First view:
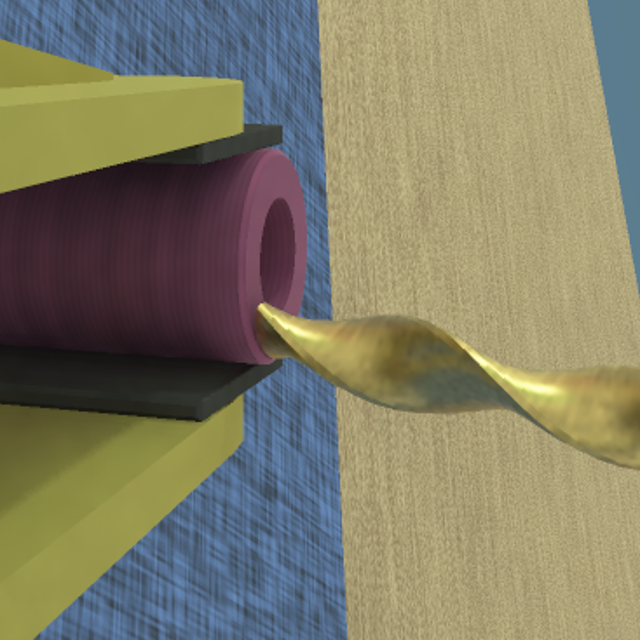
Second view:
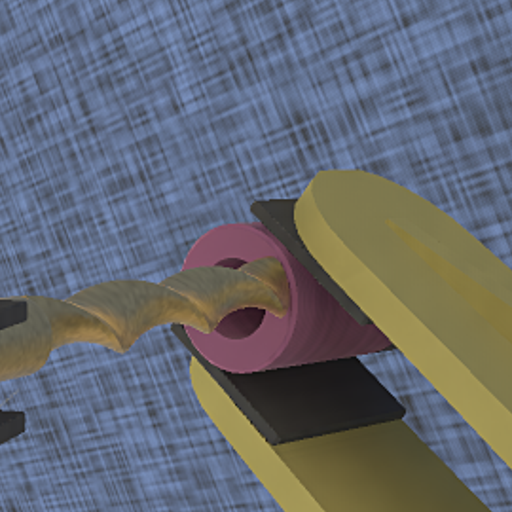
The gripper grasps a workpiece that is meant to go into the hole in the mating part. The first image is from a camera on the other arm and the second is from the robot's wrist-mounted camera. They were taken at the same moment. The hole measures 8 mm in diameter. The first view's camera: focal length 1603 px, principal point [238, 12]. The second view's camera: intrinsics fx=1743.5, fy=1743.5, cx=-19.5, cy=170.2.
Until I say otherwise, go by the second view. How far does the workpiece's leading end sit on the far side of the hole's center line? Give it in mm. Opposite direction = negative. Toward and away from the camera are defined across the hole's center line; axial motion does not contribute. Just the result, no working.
-5.5

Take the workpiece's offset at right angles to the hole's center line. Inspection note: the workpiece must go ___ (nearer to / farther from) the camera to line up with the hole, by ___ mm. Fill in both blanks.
Farther from, 5.5 mm

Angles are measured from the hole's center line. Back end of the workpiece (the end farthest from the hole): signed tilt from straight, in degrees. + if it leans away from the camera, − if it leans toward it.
-11°
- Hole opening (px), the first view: [278, 256]
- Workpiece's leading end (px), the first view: [269, 331]
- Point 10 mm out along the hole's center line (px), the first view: [421, 263]
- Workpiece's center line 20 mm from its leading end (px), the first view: [561, 400]
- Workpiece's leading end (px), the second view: [275, 286]
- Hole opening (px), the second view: [233, 298]
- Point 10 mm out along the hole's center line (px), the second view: [167, 305]
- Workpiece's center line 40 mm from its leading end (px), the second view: [50, 329]
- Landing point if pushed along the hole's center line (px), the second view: [278, 286]
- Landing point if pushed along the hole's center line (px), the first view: [263, 330]
